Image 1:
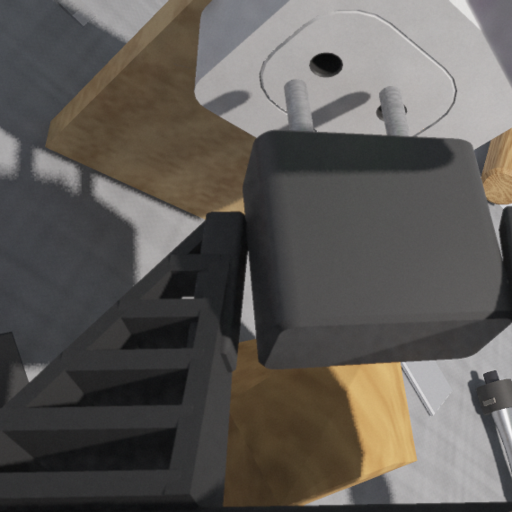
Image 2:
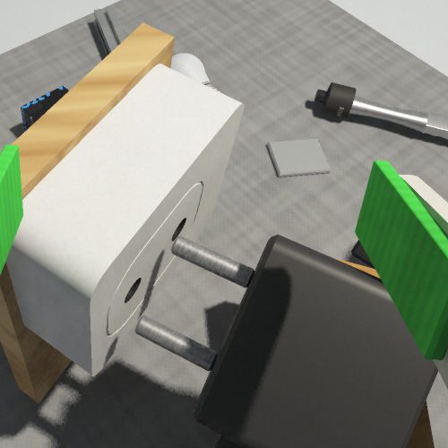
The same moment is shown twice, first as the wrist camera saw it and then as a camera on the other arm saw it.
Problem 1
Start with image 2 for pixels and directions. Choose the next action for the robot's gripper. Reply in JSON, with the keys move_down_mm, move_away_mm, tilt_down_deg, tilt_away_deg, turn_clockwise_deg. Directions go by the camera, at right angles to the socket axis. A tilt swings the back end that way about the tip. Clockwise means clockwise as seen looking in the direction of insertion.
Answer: {"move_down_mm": -4.6, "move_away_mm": 2.3, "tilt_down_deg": 7, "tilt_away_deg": -3, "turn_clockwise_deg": 31}
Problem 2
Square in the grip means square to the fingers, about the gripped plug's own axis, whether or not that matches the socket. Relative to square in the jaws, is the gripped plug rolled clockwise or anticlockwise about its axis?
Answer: Clockwise
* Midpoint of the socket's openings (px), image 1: [360, 89]
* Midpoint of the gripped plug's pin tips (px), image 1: [343, 88]
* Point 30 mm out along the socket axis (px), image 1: [369, 212]
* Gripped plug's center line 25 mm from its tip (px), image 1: [362, 198]
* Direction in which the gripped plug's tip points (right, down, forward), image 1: [-0.15, -0.89, 0.43]
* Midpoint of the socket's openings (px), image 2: [156, 258]
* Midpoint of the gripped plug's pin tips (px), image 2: [156, 283]
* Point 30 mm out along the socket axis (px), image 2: [278, 335]
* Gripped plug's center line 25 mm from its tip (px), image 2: [265, 337]
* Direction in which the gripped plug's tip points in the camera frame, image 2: [-0.88, -0.39, 0.28]
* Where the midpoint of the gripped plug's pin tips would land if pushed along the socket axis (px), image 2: [144, 275]
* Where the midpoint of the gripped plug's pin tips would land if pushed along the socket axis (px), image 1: [342, 76]
